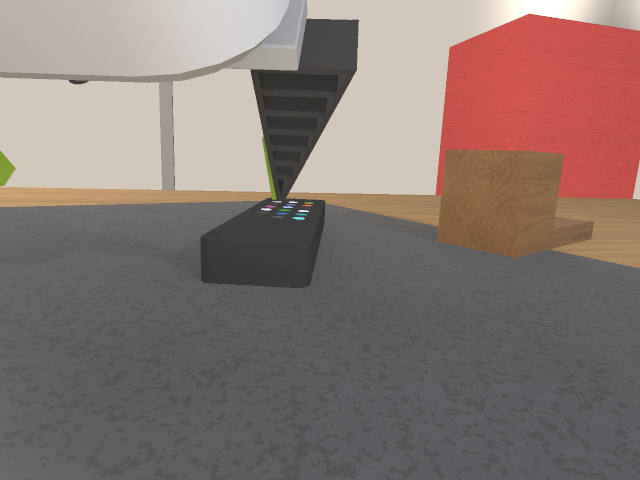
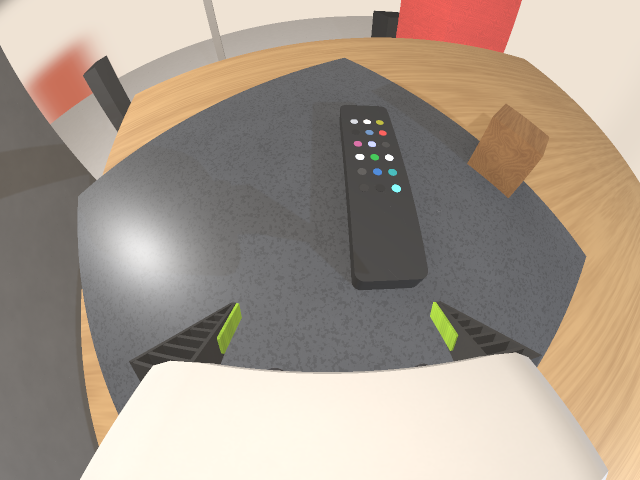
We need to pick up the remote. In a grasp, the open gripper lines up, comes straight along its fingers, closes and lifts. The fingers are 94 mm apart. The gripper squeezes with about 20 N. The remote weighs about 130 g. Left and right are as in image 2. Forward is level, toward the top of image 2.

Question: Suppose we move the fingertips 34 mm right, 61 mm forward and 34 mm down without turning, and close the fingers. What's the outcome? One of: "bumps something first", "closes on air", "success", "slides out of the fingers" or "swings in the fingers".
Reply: success

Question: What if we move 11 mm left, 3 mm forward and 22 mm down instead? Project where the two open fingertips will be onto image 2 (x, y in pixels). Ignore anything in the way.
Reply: (235, 312) and (398, 313)

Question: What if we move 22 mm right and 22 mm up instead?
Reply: (276, 301) and (490, 293)
